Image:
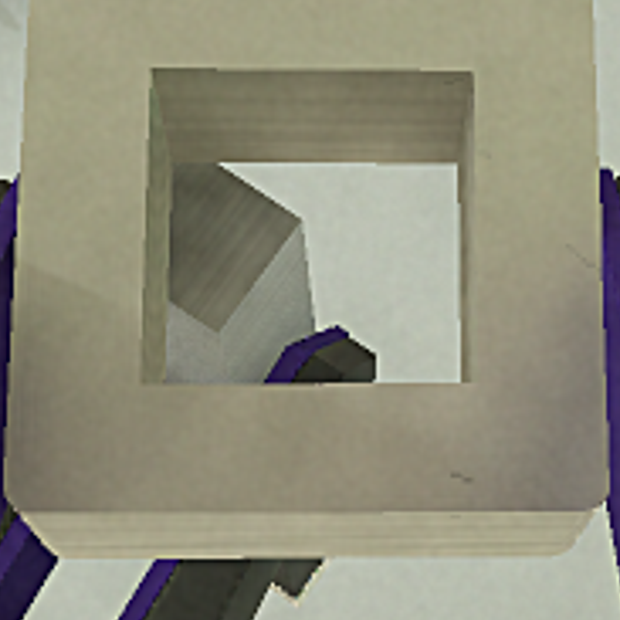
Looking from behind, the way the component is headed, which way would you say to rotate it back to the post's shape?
Clockwise.
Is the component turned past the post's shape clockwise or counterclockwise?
counterclockwise
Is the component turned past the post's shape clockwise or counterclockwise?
counterclockwise
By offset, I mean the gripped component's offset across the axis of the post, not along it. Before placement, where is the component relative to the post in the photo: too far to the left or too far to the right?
It's too far to the right.
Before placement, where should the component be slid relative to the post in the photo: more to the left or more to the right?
It should be slid more to the left.
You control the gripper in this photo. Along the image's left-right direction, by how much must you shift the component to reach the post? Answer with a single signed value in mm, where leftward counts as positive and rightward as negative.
+6.6 mm
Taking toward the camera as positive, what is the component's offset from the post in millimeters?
6.5 mm
